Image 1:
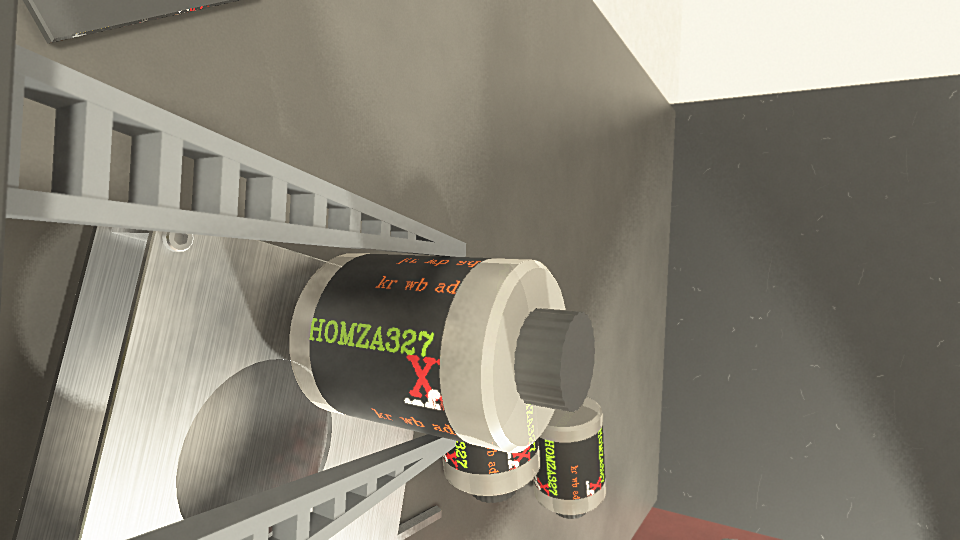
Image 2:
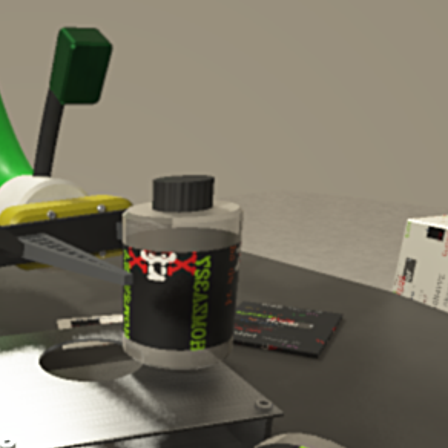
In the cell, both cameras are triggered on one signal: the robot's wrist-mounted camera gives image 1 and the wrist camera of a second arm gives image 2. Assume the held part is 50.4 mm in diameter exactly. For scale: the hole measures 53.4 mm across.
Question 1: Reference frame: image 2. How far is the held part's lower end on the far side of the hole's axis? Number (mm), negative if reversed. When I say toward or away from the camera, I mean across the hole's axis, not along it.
-4.1

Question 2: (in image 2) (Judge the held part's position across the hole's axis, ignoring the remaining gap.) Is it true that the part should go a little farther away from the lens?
Yes
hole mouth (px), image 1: [265, 451]
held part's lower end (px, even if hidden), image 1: [347, 331]
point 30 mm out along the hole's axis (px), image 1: [341, 474]
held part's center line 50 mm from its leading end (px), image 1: [481, 348]
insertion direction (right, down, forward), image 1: [-0.87, -0.04, 0.50]
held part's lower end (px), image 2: [175, 348]
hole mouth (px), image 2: [90, 358]
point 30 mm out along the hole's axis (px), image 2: [88, 301]
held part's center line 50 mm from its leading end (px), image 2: [180, 245]
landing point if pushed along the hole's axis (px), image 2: [175, 362]
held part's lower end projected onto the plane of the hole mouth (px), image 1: [331, 329]

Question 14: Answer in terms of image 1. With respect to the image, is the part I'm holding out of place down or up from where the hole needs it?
up

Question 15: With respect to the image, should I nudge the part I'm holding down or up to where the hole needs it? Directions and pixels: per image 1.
down
